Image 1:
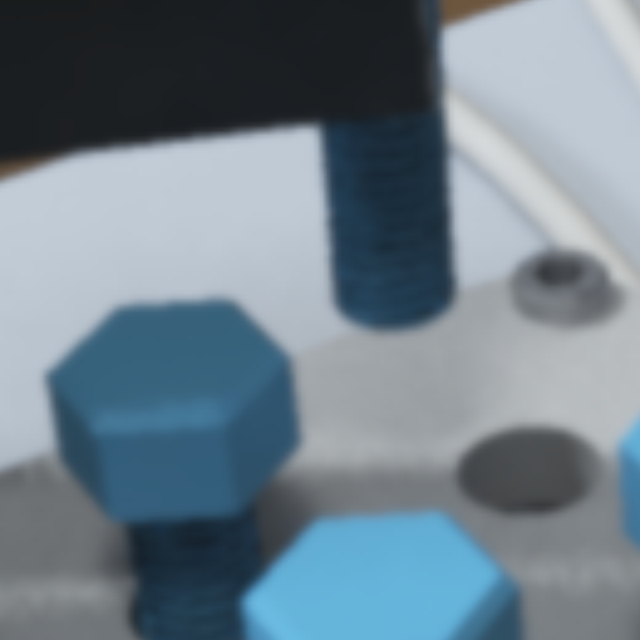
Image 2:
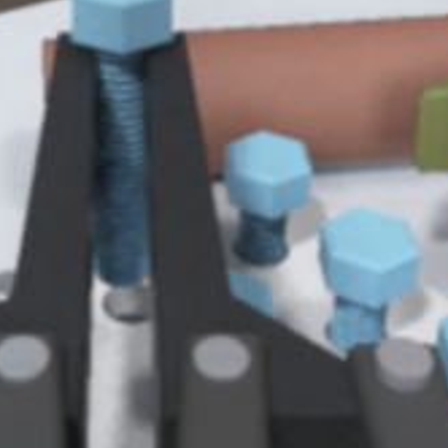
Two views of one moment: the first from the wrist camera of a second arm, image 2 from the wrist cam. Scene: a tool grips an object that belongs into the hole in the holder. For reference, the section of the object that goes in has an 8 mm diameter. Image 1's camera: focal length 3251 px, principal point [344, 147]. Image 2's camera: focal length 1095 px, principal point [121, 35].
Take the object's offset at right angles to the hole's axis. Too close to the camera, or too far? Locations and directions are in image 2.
Too close.
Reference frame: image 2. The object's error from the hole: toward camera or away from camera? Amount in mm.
Toward camera, 7.5 mm.
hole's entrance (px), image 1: [529, 469]
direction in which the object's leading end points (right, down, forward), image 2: [0.00, 0.90, 0.45]
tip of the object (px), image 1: [394, 298]
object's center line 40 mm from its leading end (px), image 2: [121, 17]
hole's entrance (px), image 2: [131, 303]
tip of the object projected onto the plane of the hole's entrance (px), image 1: [411, 460]
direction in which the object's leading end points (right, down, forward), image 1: [0.07, 0.85, 0.52]
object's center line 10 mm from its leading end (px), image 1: [385, 161]
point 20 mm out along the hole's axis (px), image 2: [132, 197]
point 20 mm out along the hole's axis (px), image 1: [508, 202]
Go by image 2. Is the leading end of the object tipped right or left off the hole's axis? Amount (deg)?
0°
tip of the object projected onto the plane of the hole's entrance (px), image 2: [121, 338]
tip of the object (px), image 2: [121, 271]
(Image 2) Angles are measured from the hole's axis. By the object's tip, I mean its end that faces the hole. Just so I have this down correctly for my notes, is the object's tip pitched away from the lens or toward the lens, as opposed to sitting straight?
Toward
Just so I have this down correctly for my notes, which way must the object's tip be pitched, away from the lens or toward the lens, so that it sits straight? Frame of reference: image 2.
Away
